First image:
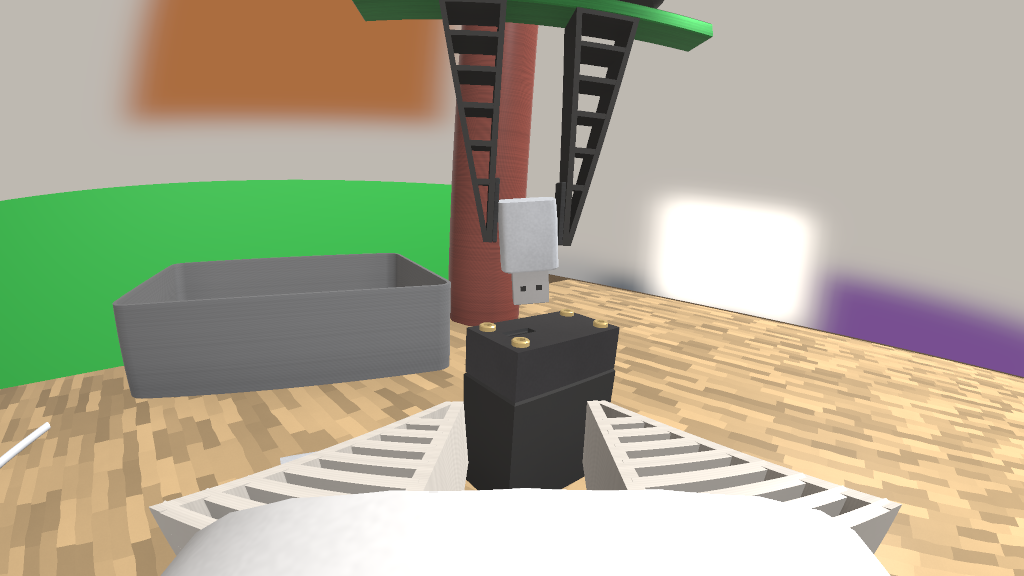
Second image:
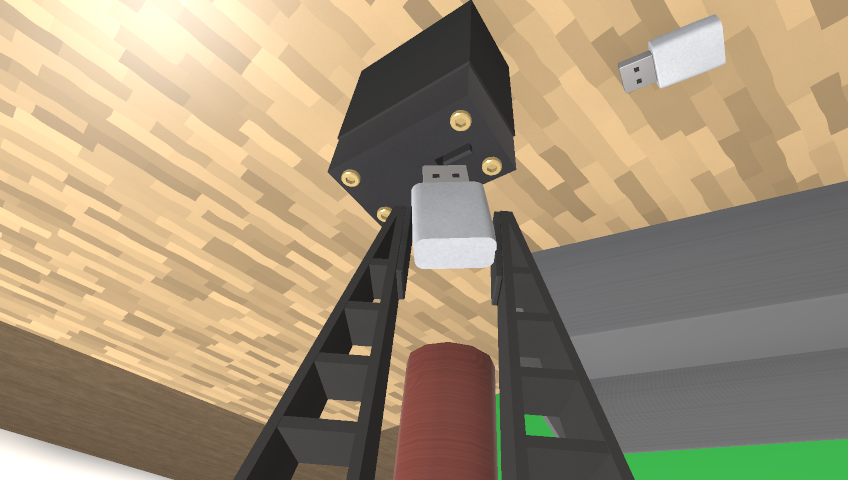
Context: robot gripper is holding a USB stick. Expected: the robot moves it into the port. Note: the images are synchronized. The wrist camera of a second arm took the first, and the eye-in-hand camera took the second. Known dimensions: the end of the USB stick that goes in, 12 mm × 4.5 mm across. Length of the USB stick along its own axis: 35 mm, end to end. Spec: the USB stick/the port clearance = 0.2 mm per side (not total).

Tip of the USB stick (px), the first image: (530, 301)
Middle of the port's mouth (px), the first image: (519, 332)
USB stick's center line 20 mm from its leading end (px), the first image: (528, 244)
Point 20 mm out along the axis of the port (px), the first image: (522, 276)
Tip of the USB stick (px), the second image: (444, 171)
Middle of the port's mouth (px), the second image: (455, 157)
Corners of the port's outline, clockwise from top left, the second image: (434, 160), (469, 142), (477, 154), (442, 170)
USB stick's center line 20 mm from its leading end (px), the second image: (449, 214)
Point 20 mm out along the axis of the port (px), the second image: (453, 201)
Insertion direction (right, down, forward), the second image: [0.08, -0.73, 0.68]
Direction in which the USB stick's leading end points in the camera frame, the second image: [-0.04, -0.63, 0.77]
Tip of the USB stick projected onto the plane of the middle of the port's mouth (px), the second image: (446, 146)
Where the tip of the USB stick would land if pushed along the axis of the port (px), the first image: (528, 335)
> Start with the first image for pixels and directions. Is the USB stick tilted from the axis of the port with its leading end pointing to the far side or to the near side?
Far side
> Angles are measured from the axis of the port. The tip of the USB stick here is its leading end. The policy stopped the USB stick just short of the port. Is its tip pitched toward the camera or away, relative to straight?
Its tip is pitched away from the camera.
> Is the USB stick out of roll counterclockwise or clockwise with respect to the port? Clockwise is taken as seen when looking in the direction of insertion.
Clockwise
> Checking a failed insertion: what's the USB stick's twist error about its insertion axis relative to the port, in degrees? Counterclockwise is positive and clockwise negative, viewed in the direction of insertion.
-34°
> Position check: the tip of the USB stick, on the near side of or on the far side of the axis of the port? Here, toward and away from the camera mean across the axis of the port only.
Near side
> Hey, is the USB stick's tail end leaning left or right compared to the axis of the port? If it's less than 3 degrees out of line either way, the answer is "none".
Left
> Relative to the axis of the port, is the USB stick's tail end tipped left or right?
Left
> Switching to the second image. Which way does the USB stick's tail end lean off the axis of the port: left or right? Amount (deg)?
7 degrees right
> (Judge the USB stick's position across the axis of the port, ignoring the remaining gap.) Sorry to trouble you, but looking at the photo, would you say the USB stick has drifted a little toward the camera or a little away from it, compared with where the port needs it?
toward
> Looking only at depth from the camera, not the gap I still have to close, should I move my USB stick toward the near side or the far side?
Toward the far side.
